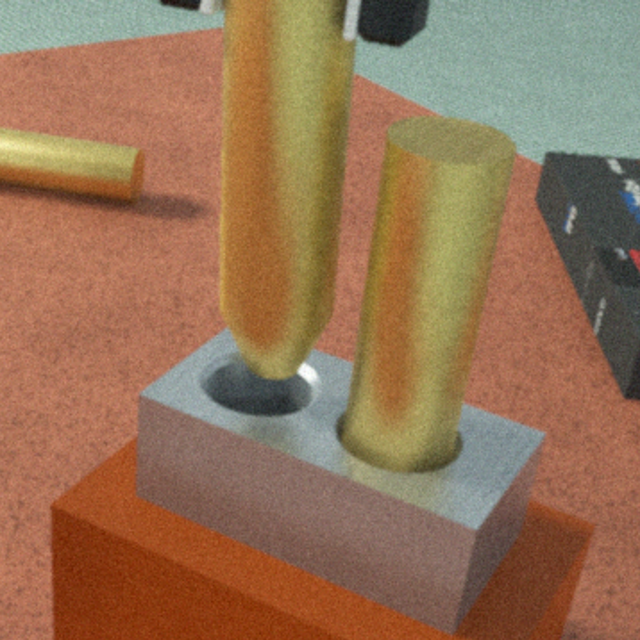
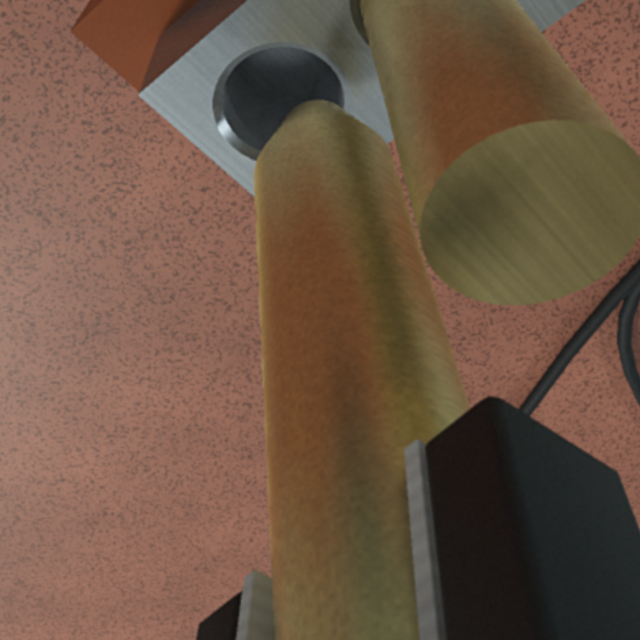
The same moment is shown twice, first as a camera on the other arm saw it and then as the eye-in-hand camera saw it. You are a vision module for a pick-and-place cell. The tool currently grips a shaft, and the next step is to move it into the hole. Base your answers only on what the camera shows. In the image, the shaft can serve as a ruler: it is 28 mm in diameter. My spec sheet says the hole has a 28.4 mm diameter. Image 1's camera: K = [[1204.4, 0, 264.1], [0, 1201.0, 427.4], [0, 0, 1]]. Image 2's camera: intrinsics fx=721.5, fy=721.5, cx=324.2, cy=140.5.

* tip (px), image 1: [274, 362]
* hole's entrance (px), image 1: [260, 382]
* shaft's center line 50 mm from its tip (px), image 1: [282, 184]
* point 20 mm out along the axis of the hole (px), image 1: [266, 316]
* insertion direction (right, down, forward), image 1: [-0.08, 0.82, 0.56]
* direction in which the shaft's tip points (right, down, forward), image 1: [-0.03, 0.78, 0.63]
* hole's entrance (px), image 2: [283, 107]
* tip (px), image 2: [316, 127]
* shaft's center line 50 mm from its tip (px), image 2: [346, 302]
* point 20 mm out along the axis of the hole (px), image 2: [283, 153]
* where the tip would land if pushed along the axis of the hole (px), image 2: [314, 105]
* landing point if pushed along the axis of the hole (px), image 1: [270, 396]
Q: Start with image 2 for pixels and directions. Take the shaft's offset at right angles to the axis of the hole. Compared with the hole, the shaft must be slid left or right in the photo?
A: Left
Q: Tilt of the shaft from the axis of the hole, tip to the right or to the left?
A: left
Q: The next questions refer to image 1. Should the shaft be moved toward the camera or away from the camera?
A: away from the camera
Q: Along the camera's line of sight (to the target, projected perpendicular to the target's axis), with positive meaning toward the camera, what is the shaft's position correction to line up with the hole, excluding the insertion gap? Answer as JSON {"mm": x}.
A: {"mm": -6}
